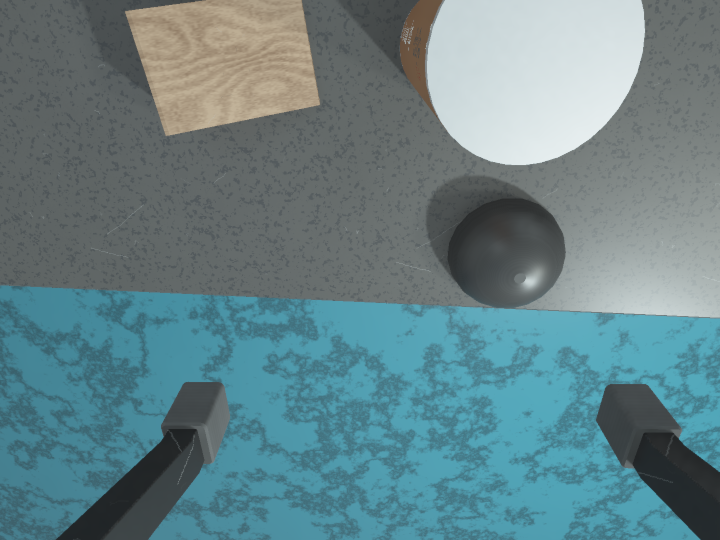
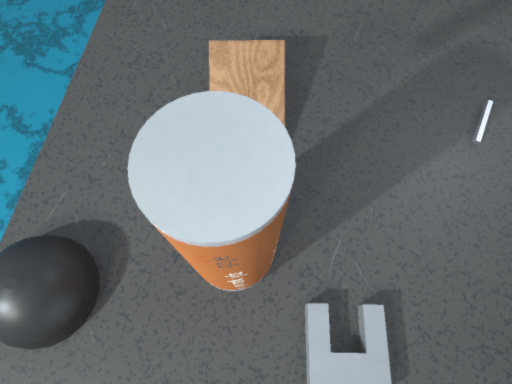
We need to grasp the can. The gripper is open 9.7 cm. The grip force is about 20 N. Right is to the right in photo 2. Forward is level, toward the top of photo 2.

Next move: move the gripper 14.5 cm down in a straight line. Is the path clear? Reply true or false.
false
